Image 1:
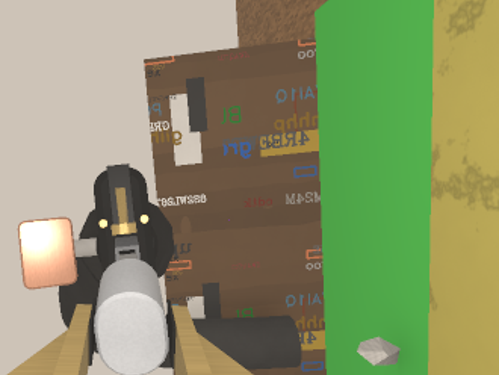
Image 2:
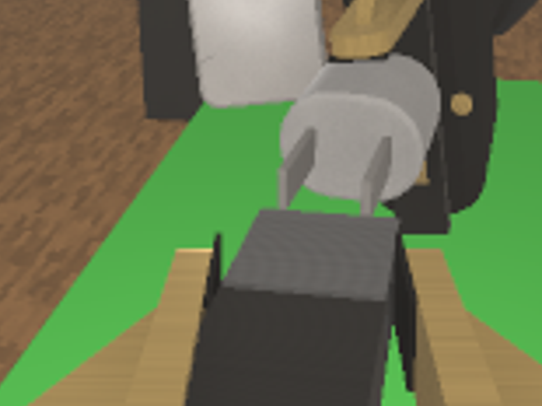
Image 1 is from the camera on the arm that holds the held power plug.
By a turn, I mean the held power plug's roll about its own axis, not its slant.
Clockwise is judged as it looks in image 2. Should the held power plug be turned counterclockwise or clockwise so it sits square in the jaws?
Counterclockwise
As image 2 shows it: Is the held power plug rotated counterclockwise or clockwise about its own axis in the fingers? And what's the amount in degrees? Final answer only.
Clockwise, 8°
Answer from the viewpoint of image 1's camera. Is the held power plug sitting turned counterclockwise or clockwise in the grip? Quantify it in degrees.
Counterclockwise, 8°
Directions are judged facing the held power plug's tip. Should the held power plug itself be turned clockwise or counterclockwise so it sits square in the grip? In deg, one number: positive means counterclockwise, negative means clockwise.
8
